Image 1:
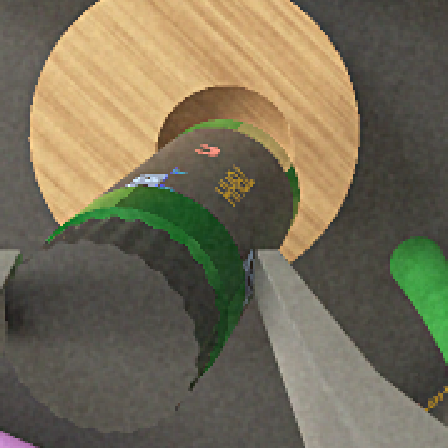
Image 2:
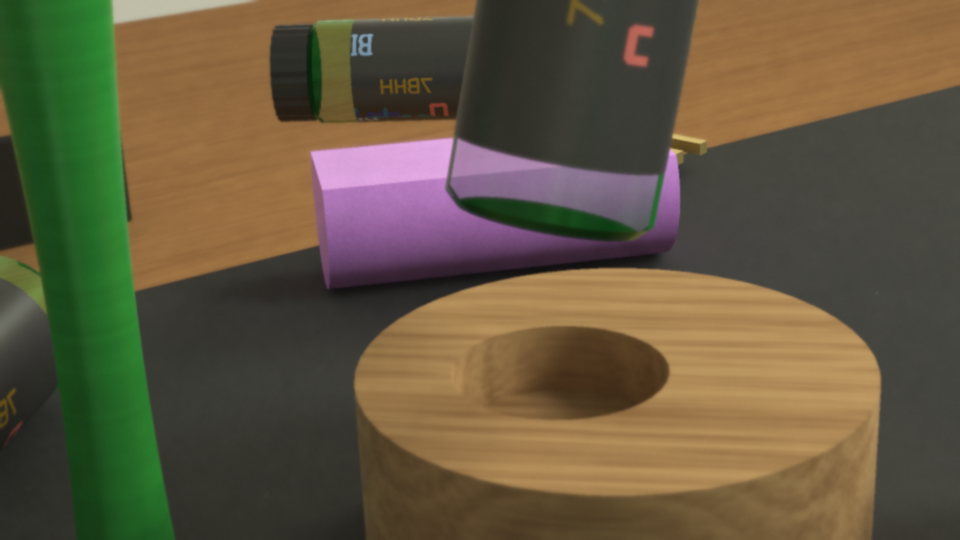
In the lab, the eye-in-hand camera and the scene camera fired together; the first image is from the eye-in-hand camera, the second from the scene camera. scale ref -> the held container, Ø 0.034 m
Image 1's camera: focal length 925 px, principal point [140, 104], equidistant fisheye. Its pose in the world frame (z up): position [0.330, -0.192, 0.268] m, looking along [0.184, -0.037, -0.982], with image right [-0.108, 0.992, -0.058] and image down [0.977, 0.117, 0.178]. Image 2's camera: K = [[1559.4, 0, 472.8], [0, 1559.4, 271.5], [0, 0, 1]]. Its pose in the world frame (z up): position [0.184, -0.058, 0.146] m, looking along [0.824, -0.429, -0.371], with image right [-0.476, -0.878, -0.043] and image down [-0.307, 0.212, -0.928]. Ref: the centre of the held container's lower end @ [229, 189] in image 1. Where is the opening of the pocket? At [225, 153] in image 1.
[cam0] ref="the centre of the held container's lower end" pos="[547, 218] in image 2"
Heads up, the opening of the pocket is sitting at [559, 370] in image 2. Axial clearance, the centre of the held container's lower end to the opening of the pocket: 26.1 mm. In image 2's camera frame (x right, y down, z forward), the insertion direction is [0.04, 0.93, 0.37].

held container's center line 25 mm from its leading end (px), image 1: [200, 221]
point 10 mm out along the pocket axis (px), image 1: [226, 162]
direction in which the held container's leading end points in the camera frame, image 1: [0.32, -0.19, 0.93]
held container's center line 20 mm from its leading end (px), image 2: [570, 94]
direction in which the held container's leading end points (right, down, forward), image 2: [-0.17, 0.96, 0.20]
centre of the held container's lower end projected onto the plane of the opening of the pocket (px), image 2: [551, 365]
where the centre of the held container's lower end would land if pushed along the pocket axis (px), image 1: [225, 162]

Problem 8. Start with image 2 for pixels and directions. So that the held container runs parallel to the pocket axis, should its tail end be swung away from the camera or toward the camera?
toward

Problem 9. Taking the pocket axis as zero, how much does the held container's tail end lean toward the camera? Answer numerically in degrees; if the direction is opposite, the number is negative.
-10

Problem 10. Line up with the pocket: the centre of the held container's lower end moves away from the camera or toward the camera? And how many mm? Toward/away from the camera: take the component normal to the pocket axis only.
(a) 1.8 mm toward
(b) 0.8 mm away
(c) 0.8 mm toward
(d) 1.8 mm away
a

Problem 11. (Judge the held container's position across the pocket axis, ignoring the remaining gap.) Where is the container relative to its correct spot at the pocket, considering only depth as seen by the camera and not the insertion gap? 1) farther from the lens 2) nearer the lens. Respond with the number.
1

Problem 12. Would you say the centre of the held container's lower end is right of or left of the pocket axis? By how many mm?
1.4 mm left

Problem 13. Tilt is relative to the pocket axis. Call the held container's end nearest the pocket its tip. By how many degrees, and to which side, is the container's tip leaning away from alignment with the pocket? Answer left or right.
12 degrees, left

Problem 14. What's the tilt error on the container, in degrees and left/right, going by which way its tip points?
12° left
